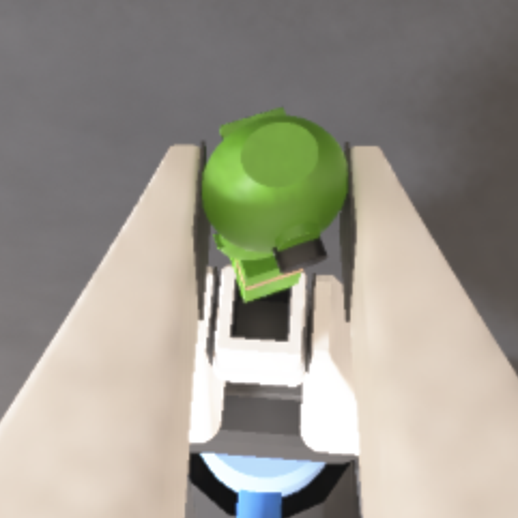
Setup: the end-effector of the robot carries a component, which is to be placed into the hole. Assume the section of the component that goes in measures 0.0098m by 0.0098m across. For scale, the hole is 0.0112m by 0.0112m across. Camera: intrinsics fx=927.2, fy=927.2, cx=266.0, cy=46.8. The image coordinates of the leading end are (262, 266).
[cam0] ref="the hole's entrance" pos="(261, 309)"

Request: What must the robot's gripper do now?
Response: Tilt the component's tail end 3° to the left and 3° toward the top of the picture, pivoting on its leading end. Turn it 23° clockwise, as seen from its tail end. Then push it straight in.
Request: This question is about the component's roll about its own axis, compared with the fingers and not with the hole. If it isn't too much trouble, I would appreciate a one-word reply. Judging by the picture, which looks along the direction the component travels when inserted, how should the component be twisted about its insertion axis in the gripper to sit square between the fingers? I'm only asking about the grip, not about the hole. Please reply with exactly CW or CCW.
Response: CW
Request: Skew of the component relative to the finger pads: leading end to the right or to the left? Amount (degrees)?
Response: Left, 3°
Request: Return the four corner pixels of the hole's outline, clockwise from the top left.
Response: (236, 280), (290, 284), (287, 340), (231, 336)
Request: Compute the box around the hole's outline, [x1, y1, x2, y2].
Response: [231, 280, 290, 340]
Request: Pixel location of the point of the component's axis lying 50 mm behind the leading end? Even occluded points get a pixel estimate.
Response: (276, 173)
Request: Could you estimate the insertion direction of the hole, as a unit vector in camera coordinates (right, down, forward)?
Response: [0.01, 0.49, 0.87]
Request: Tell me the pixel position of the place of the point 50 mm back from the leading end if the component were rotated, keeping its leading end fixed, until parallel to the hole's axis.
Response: (258, 155)
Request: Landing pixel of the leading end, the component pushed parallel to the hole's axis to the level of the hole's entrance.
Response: (263, 307)
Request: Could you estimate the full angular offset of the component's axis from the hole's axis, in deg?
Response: 4°
